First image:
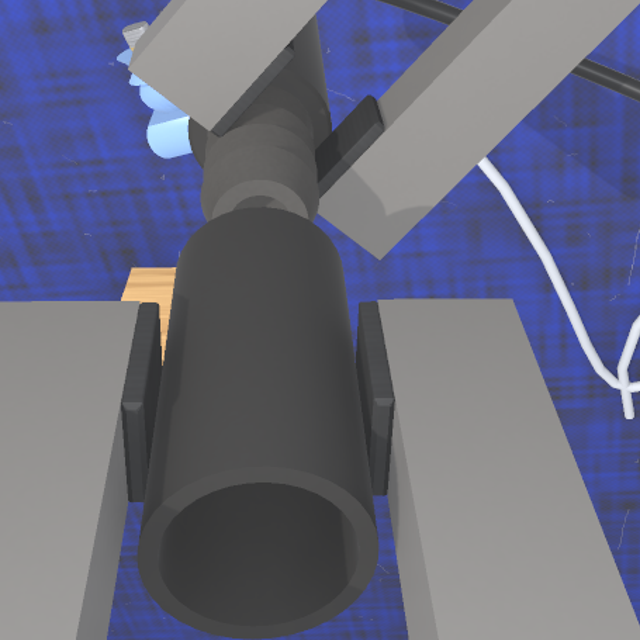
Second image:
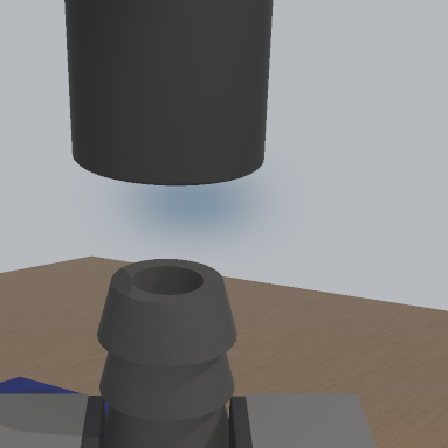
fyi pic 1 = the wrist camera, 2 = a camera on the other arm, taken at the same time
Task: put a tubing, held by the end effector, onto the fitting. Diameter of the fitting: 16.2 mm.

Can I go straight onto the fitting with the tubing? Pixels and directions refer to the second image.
Yes. It's lined up and straight, so slide it straight on.

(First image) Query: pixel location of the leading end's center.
[260, 279]

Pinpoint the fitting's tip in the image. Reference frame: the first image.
[260, 222]

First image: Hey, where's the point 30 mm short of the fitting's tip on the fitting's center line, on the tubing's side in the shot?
[260, 362]

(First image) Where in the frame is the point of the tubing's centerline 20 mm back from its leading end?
[259, 384]

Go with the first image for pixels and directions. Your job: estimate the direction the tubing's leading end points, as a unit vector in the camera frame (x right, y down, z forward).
[-0.09, -0.48, 0.87]

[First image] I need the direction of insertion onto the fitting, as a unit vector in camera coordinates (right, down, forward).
[-0.09, -0.48, 0.87]

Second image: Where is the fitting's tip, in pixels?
[167, 280]

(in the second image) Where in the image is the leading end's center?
[169, 157]

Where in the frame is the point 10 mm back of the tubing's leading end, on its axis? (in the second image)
[169, 58]

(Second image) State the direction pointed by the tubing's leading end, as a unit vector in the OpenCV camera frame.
[-0.05, 0.88, 0.47]

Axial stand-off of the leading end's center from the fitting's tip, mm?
14.1 mm

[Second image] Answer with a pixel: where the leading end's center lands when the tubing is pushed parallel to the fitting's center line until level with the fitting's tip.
[168, 280]

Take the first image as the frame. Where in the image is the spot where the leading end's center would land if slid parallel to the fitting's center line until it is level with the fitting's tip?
[260, 221]

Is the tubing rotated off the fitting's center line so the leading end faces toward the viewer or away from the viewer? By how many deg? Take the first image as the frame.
0.0 degrees
